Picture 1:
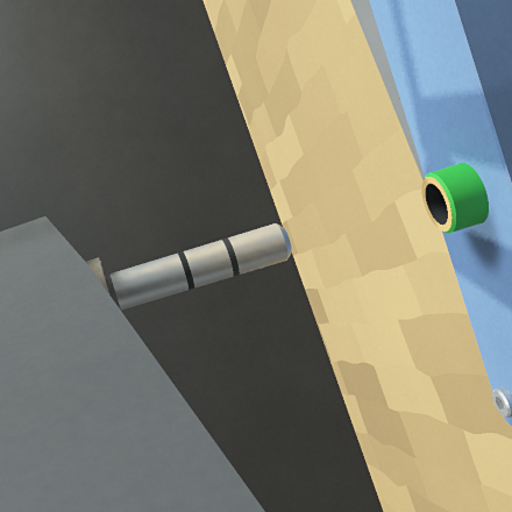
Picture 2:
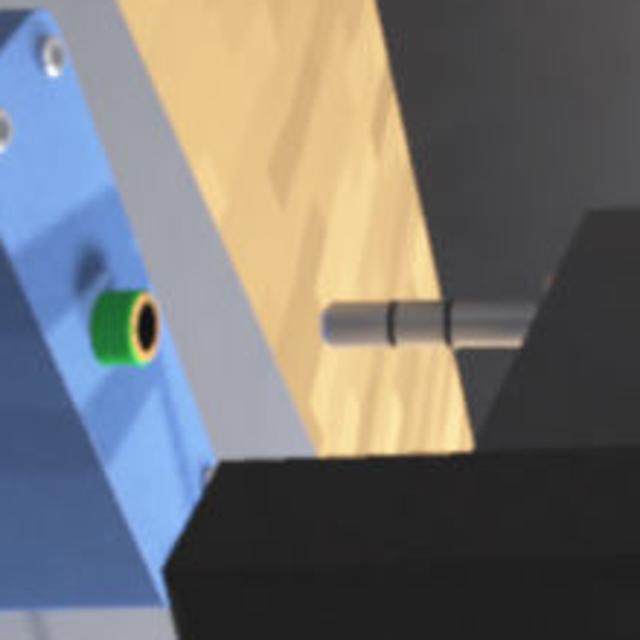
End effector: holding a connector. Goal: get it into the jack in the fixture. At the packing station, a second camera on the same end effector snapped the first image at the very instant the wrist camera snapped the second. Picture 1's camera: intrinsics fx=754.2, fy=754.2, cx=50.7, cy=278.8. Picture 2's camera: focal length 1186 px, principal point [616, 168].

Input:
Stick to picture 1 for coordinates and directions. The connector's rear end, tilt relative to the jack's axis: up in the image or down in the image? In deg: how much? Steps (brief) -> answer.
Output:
Leading end at [286, 240]
20 mm back along its center line: [168, 276]
If it were straight, that would be at [168, 278]
The difference has a component of 2.1 px up in the image
At about 6.05 px/mm, that's 2.1 / 6.05 = 0.3 mm
Its rear end leans asin(0.3 / 20) = 1° that way, so its leading end points down in the image
Final answer: Up, 1°
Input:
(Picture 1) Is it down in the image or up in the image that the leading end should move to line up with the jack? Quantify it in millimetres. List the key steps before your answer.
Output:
Leading end at [286, 240], jack at [436, 204]
Gap along the axis ≈ 23.6 mm
Pushed straight in, it lands at [430, 194]
Its miss has a component of 11.4 px up in the image
Scale that way ≈ 6.28 px/mm
Offset = 11.4 / 6.28 = 1.8 mm
Final answer: Down, 1.8 mm
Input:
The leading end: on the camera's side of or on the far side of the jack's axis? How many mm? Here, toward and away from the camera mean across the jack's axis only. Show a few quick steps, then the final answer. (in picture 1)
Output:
Picture 1: leading end at [286, 240], jack at [436, 204]
Picture 2: leading end at [325, 325], jack at [146, 326]
Let g be the gap along the axis, d the offset away from picture 1's camera, and s the offset downward in picture 1
s ≈ -1.8 mm
In picture 1 it looks 22.3 mm out along the axis: 0.93 g + 0.38 d = 22.3
In picture 2 it looks 0.5 mm across the axis (down is positive): -0.74 d - 0.68 s = 0.5
Solving: g = 23.6 mm, d = 1.0 mm
Final answer: Far side, 1.0 mm
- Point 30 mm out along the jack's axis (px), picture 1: [253, 262]
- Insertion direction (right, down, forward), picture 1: [0.95, -0.31, -0.09]
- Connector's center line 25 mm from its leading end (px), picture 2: [509, 322]
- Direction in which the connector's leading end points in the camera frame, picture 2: [-1.00, 0.02, 0.02]
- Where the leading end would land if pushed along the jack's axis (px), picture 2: [152, 330]
